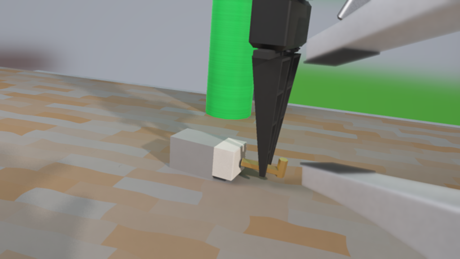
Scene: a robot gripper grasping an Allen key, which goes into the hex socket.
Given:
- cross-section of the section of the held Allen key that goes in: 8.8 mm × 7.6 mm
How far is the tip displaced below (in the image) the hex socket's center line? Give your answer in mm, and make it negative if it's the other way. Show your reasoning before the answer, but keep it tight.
Tip at [241, 161], hex socket at [240, 163]
Gap along the axis ≈ 2.3 mm
Pushed straight in, it lands at [239, 161]
Its miss has a component of 2.0 px up in the image
Scale that way ≈ 1.04 px/mm
Offset = 2.0 / 1.04 = 1.9 mm
So: -1.9

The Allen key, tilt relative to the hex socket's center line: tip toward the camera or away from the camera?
Toward

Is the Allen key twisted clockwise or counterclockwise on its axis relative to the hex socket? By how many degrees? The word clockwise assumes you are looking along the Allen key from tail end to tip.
Can't tell exactly from this view: probably between 43 deg clockwise and 8 deg counterclockwise. A closer look or another angle would help.
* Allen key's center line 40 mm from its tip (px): [282, 172]
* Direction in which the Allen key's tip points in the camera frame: [-0.96, -0.23, 0.17]
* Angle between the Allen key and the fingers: 95 deg
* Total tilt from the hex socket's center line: 12 deg
